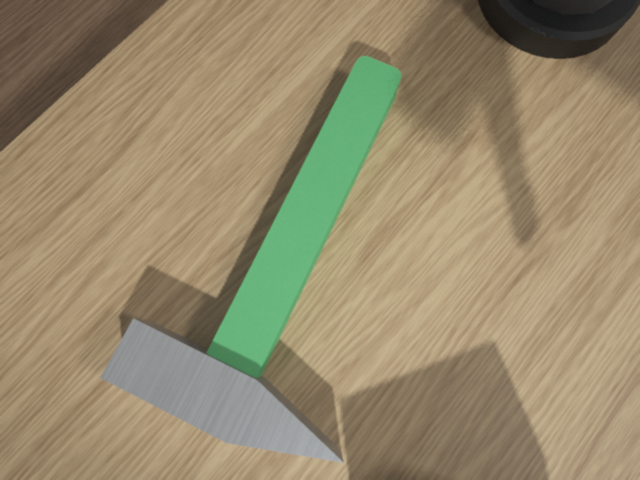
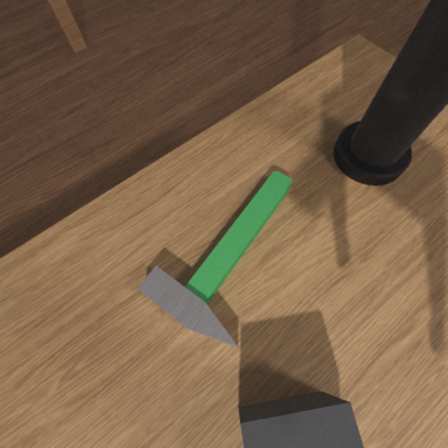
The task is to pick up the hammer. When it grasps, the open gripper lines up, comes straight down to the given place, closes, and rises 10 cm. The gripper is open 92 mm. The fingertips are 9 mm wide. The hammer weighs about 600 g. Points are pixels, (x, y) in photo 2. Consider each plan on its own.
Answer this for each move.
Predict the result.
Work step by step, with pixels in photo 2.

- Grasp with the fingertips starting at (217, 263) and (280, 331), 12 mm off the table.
Way in: a finger hits the hammer at (208, 259).
Answer: A finger hits the hammer on the way in.

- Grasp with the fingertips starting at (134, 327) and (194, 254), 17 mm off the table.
Way in: clear.
The fingers overlap it by 11 mm from their tips.
Width at the pads: 28 mm
Once gripped, the pads press on it head-on.
Weight: about 600 g
Center of mass: (189, 298), 27 mm horizontally from the middle of where it's gripped
The pads can hold that.
Answer: It's held firmly, and lifts cleanly.

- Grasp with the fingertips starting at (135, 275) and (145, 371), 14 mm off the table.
Way in: clear.
The fingers overlap it by 13 mm from their tips.
They only catch its edge, so the first finger pushes it aside.
Answer: A finger catches its edge, and pushes it aside.

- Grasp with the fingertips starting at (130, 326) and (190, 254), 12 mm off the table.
Way in: clear.
The fingers overlap it by 17 mm from their tips.
Width at the pads: 28 mm
Once gripped, the pads press on it head-on.
Weight: about 600 g
Center of mass: (189, 298), 32 mm horizontally from the middle of where it's gripped
The pads can hold that.
Answer: It's held firmly, and lifts cleanly.

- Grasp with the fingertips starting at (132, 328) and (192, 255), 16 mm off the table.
Way in: clear.
The fingers overlap it by 13 mm from their tips.
Width at the pads: 28 mm
Once gripped, the pads press on it head-on.
Weight: about 600 g
Center of mass: (189, 298), 28 mm horizontally from the middle of where it's gripped
The pads can hold that.
Answer: It's held firmly, and lifts cleanly.
